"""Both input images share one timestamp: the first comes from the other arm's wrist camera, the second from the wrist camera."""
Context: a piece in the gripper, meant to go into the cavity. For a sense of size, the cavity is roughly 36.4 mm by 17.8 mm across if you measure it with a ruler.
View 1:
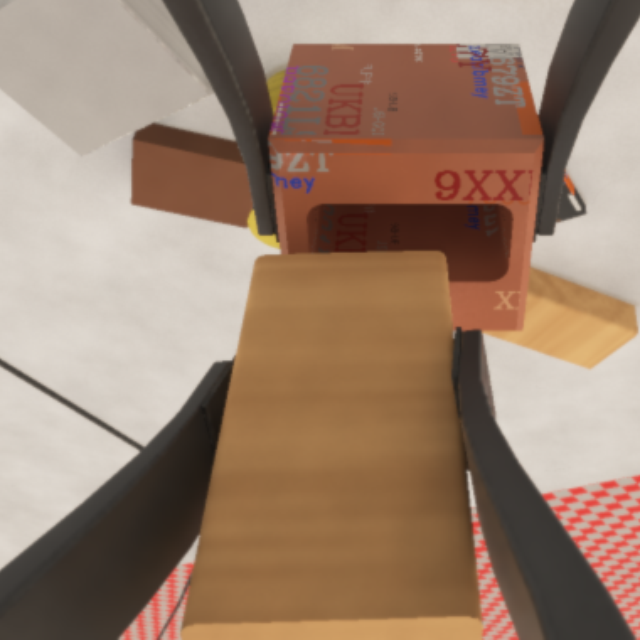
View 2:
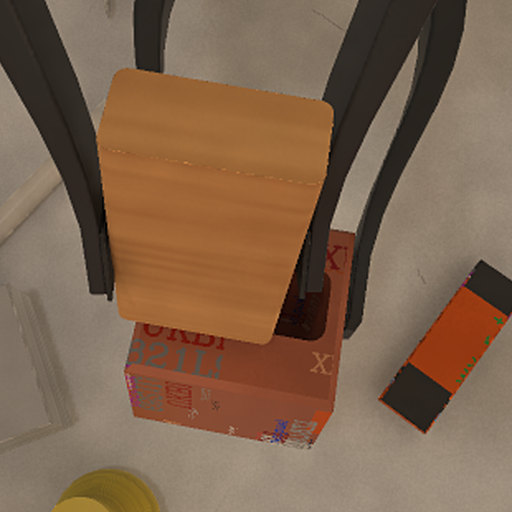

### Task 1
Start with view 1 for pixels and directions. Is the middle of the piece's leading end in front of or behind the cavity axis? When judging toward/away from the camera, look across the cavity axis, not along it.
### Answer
Behind
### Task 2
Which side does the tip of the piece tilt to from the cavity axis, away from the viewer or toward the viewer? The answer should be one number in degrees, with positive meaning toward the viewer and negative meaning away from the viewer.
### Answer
-0.7
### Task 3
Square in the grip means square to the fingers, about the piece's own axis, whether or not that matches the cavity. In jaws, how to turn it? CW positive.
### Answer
-10.5°
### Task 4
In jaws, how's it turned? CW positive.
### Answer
+10.5°
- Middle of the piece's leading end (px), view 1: (351, 285)
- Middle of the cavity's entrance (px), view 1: (409, 244)
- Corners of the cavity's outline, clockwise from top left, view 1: (305, 203), (514, 203), (507, 281), (311, 281)
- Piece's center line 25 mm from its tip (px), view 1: (347, 389)
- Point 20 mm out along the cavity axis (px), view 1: (410, 320)
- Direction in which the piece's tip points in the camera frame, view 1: [-0.02, -0.57, 0.82]
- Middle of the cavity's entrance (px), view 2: (248, 292)
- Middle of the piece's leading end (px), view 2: (199, 300)
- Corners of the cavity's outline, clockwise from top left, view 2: (177, 244), (333, 271), (323, 343), (162, 313)
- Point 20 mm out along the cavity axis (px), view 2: (255, 254)
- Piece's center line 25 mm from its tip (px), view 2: (204, 249)
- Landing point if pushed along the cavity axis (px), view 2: (198, 308)
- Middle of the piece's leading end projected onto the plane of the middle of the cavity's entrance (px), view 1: (353, 269)
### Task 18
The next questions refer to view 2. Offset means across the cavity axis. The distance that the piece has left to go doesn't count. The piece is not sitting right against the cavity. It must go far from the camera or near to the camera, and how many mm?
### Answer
Far from the camera, by 5.1 mm.
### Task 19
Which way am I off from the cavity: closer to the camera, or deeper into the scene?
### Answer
Closer to the camera.
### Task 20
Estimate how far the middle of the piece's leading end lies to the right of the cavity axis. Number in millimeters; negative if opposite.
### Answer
-10.8
